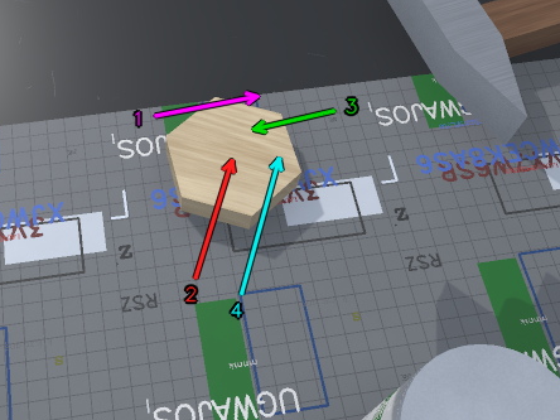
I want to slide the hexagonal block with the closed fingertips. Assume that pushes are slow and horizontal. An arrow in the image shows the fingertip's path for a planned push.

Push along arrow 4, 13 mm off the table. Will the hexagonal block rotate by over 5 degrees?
Yes
